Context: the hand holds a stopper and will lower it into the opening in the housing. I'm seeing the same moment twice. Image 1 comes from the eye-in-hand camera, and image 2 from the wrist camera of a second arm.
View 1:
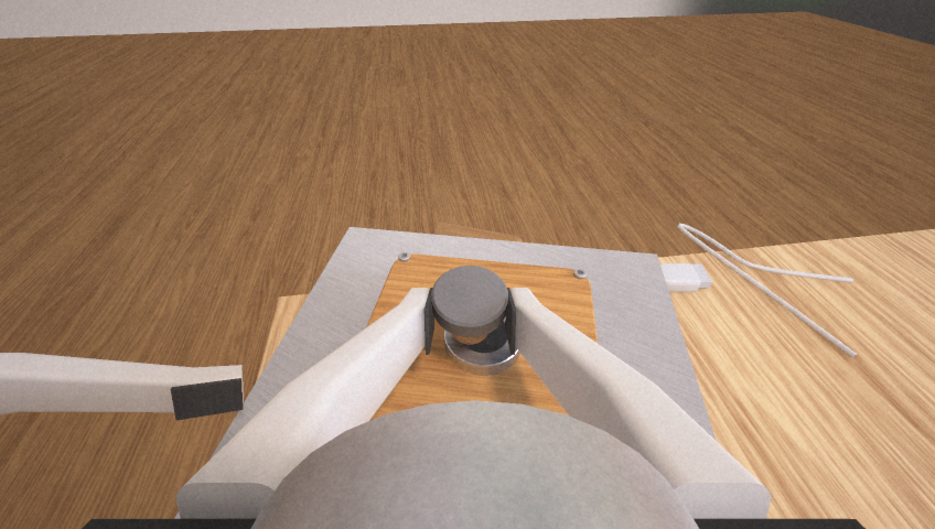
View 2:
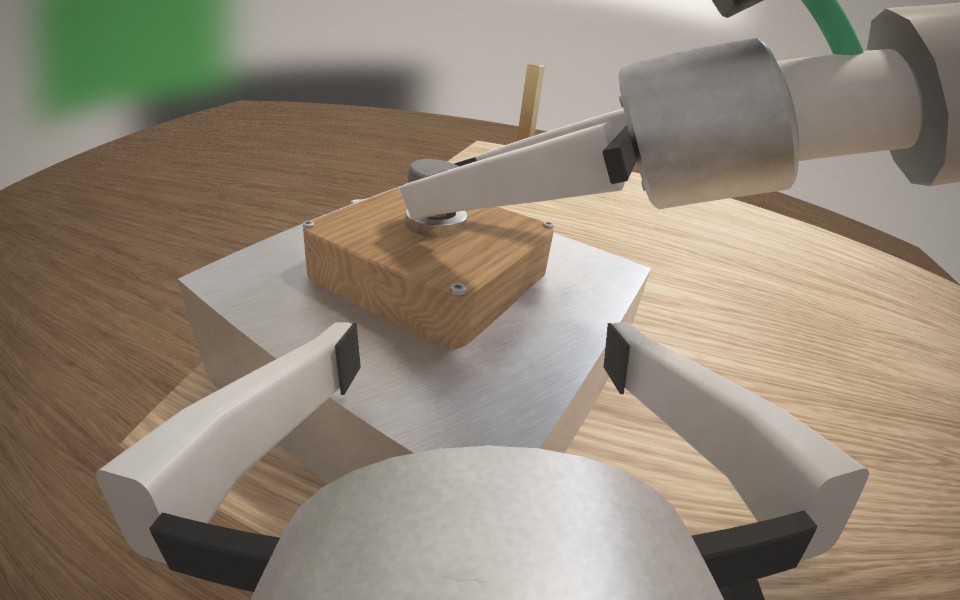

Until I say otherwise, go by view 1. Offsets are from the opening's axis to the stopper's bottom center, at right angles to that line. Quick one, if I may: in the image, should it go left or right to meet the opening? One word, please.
right

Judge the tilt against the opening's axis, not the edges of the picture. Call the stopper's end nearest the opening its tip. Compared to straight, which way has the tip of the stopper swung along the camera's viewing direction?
Away from the camera

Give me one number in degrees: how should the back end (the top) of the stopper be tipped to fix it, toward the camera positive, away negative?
-6°

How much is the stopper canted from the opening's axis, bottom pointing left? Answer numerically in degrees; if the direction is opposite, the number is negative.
0
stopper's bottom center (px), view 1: (469,327)
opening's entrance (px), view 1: (483,332)
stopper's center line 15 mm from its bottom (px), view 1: (469,306)
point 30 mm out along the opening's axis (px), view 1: (485,283)
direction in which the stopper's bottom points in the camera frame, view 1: [0.00, 0.67, 0.75]
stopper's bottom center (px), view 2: (431,210)
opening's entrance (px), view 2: (436,212)
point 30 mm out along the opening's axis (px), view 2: (440,159)
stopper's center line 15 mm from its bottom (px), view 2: (435,184)
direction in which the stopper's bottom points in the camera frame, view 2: [-0.20, 0.80, 0.56]
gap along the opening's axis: 3.1 mm
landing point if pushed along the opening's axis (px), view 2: (430,215)
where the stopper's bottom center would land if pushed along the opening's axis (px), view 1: (469,331)

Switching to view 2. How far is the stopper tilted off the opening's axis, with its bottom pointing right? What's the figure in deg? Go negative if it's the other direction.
-5

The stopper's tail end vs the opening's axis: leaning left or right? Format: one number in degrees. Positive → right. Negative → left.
5
